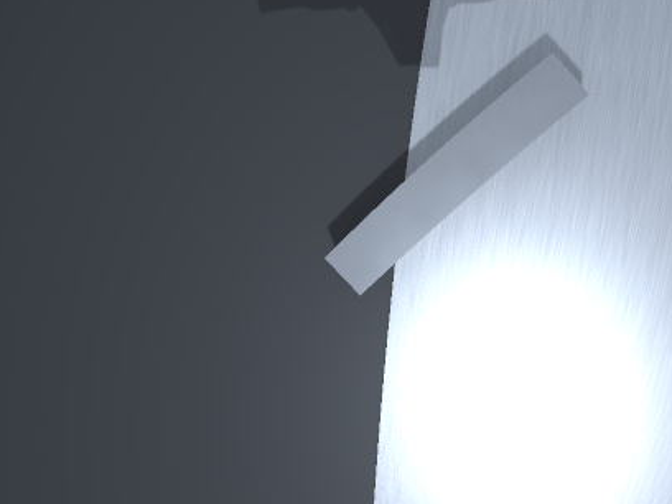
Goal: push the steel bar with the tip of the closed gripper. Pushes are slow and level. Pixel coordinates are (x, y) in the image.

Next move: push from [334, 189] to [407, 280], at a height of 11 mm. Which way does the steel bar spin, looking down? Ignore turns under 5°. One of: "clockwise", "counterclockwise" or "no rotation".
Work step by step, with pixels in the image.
In the image, it goes mostly down.
The center of mass is at [453, 174].
The push's line passes left of the center of mass.
Pushing down, left of the center of mass, turns it counterclockwise.
Answer: counterclockwise
